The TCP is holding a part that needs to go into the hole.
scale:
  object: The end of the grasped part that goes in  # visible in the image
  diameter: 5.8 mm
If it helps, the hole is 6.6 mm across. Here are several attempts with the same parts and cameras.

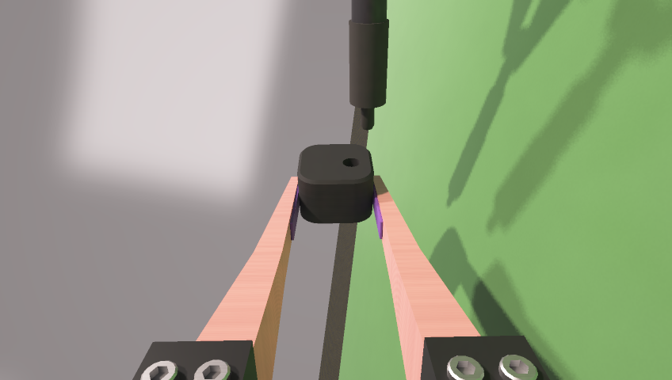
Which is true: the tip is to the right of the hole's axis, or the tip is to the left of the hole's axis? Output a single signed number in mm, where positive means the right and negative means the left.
6.2

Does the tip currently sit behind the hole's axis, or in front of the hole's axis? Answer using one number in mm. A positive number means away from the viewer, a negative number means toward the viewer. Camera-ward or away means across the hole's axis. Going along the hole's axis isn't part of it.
27.4

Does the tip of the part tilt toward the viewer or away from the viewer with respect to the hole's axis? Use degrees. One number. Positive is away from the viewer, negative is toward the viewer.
-1.9

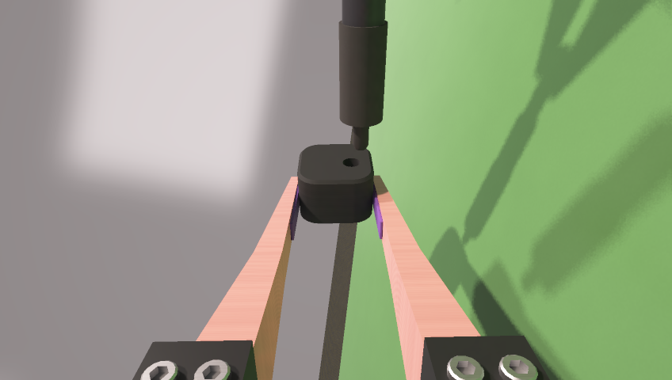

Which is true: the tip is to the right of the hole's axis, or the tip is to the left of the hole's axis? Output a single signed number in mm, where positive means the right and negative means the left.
3.3

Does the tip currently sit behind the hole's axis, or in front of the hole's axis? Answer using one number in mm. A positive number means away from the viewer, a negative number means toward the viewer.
-0.7

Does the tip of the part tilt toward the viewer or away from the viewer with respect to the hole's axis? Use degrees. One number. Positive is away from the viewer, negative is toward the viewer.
0.0

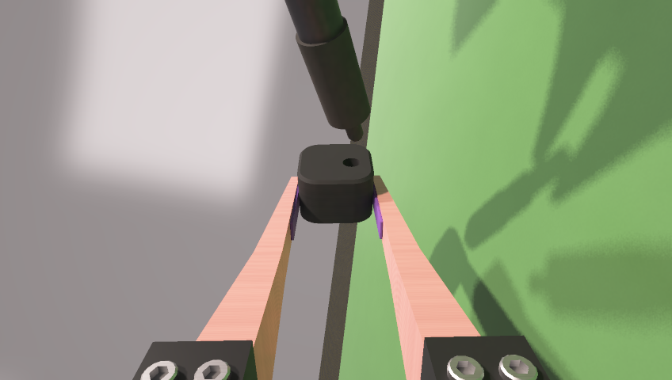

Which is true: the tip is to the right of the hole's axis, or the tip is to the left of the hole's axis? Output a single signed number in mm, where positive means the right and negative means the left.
1.8

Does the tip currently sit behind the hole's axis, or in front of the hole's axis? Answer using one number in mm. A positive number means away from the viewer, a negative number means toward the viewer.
-1.1

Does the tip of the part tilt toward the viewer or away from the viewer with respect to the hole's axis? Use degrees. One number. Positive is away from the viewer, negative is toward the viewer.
18.8

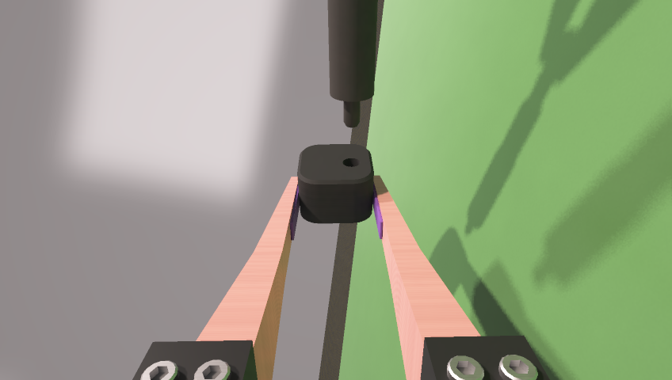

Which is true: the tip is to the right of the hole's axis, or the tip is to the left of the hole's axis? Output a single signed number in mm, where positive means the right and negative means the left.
0.0

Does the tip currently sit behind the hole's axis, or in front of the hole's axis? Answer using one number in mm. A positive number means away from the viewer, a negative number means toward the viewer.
0.0

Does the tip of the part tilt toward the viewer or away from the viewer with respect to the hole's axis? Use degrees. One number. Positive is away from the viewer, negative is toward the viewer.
0.0

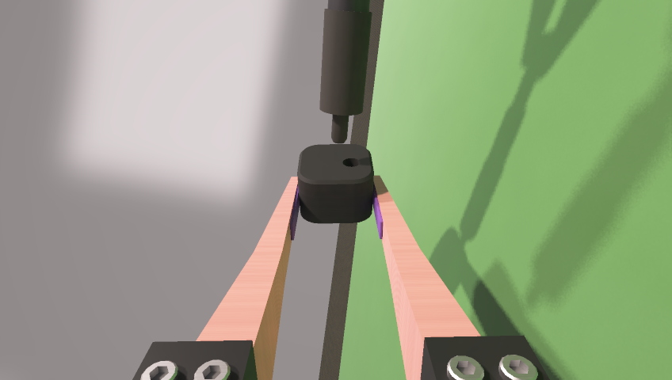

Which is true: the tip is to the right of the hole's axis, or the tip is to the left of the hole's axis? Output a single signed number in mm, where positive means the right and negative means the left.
-4.6

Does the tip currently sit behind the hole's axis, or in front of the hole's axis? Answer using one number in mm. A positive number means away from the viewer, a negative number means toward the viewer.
-1.9

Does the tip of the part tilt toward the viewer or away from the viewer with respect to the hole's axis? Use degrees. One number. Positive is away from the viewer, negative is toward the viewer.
-8.4

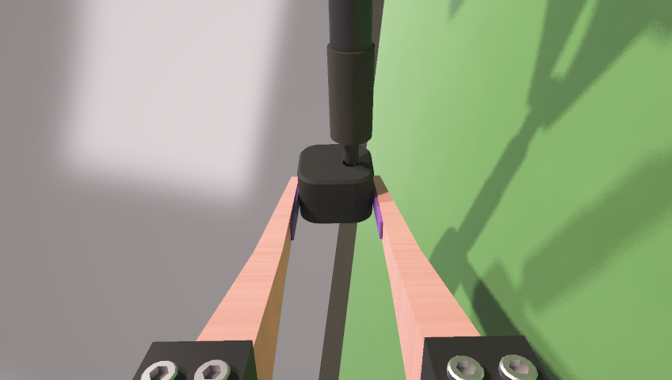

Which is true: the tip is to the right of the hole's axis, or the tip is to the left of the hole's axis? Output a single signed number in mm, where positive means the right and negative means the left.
-0.1

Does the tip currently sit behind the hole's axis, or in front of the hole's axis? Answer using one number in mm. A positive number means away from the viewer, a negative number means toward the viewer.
-0.1

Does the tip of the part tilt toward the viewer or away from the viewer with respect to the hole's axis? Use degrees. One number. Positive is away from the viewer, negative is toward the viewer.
3.6

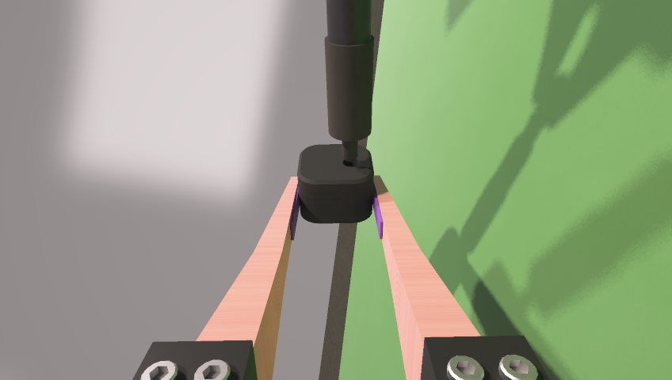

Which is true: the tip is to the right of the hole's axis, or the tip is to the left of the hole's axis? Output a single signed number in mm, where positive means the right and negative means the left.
-0.5

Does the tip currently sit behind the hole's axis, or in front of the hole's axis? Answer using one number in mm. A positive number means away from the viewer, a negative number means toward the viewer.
-2.5

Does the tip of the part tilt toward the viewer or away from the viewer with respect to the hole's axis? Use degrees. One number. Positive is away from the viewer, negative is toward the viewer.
3.5

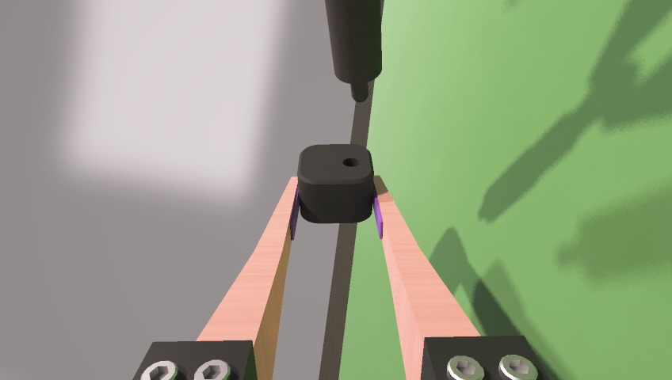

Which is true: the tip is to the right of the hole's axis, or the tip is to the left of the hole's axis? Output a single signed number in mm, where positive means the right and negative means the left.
2.9

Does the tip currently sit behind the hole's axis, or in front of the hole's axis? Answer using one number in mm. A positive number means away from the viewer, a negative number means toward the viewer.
-2.0

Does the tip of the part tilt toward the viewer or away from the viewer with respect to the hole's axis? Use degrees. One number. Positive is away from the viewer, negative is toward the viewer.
18.6
